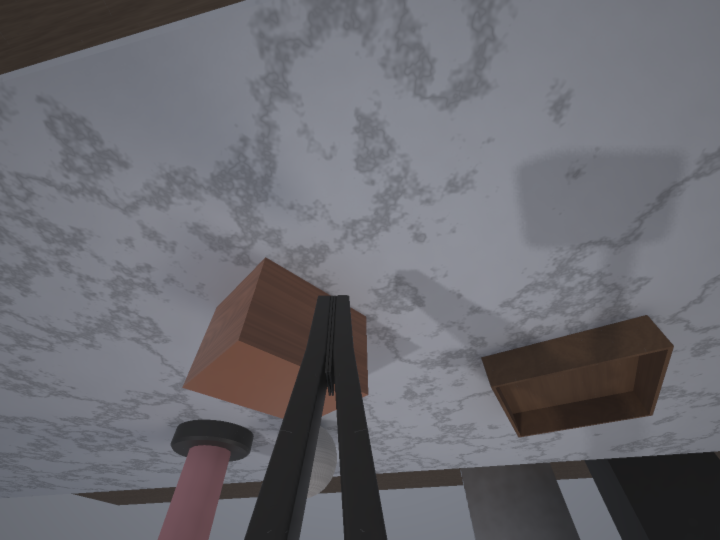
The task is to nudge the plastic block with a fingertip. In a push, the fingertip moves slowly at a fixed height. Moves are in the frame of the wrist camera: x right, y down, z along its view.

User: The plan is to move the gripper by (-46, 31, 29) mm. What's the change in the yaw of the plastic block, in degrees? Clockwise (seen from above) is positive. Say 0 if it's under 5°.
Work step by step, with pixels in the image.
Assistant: The push goes from (334, 309) to (252, 361).
In the image, it goes mostly left.
The center of mass is at (285, 347). Projected to the push's height, it's at (279, 381).
The push's line passes above the center of mass.
Pushing left, above the center of mass, turns it counterclockwise.
Answer: -28
